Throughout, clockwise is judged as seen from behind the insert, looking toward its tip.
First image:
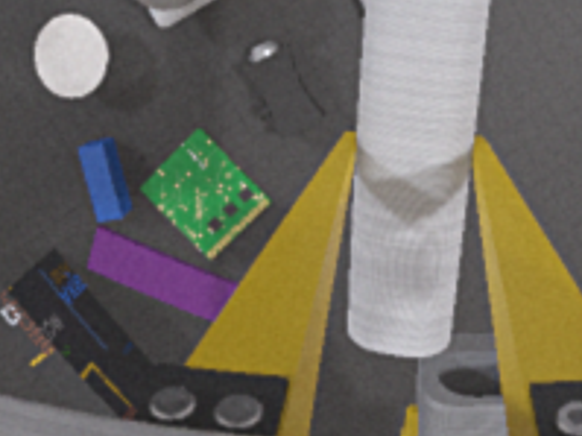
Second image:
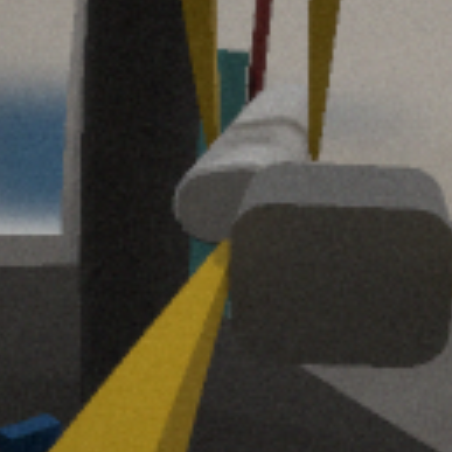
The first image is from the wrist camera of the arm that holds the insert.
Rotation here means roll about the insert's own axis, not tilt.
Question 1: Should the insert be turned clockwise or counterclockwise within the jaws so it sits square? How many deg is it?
counterclockwise, 9 degrees
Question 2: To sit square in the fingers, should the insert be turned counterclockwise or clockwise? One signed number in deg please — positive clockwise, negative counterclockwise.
-9
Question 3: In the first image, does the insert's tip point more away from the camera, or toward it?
away
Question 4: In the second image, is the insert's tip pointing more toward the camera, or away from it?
toward
